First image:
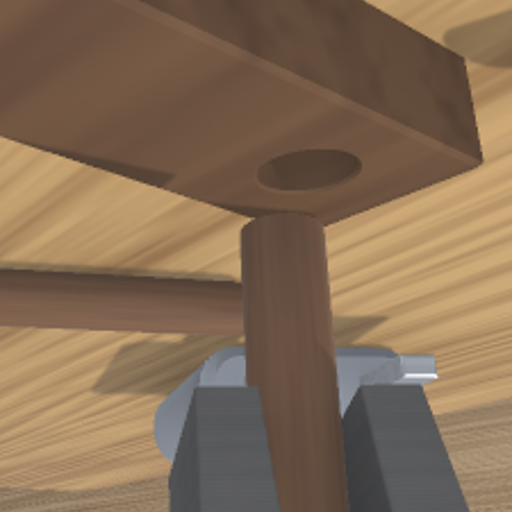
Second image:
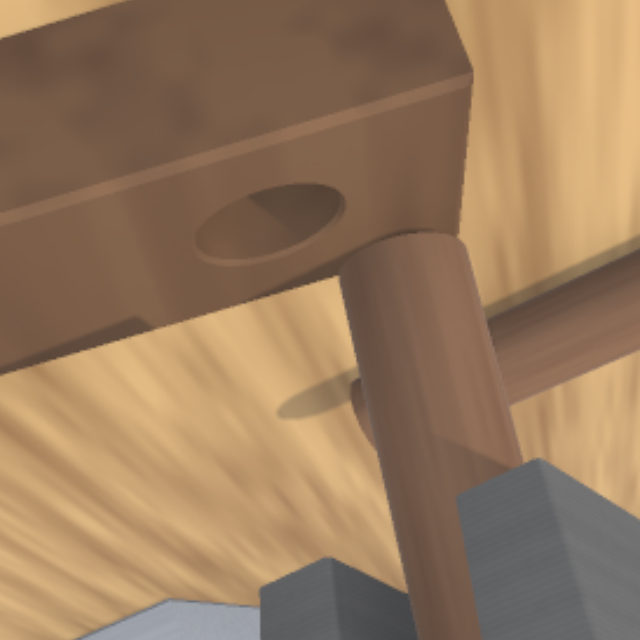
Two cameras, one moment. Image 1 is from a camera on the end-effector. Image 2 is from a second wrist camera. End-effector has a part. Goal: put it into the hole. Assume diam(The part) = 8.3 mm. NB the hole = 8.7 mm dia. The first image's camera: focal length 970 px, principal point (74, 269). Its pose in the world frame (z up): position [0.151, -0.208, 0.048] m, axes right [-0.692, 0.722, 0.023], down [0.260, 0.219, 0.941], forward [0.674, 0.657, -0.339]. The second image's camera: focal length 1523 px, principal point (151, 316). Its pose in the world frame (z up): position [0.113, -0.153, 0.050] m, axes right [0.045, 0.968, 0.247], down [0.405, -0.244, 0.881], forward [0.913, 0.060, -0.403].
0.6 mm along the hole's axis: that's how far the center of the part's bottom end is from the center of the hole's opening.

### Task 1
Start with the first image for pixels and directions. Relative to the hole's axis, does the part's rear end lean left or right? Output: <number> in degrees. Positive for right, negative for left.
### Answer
-2
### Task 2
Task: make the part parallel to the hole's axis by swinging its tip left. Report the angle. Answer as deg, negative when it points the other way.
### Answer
2
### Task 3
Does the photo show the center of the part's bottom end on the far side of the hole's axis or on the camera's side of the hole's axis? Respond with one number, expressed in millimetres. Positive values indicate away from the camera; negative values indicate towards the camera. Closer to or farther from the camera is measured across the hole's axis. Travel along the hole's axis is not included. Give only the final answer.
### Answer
12.2
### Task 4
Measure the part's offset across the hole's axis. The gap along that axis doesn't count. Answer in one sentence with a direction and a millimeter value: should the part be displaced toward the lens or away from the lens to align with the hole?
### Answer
It should be displaced 12.2 mm toward the lens.
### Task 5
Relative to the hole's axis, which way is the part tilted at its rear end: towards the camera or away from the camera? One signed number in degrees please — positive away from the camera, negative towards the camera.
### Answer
-6
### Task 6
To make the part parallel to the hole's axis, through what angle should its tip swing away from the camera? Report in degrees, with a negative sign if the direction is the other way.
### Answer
-6
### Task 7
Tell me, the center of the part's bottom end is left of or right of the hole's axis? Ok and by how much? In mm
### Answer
left, 2.9 mm
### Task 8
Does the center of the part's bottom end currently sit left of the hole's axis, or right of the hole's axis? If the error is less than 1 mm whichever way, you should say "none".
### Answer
left
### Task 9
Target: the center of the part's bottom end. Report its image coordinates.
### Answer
(281, 232)
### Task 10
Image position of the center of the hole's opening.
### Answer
(307, 172)
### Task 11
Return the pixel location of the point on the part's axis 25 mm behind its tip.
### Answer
(298, 482)
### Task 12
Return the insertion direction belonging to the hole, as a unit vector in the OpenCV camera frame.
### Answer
[-0.02, -0.94, 0.34]
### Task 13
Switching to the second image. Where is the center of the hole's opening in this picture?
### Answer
(269, 226)
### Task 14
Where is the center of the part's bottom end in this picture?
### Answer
(402, 265)
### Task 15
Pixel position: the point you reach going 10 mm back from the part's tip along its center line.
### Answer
(437, 408)
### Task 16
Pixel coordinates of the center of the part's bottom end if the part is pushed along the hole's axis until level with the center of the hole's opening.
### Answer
(399, 256)
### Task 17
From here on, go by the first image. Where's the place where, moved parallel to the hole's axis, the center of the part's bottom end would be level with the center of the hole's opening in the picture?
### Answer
(281, 227)
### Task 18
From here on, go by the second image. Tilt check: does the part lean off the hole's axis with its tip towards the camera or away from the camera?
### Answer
away
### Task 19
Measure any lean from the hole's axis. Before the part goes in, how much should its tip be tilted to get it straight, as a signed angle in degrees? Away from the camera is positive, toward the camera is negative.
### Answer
-3°
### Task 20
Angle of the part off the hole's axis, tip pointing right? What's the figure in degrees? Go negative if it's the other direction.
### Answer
6
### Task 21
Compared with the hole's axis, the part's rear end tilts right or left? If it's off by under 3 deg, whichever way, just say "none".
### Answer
left
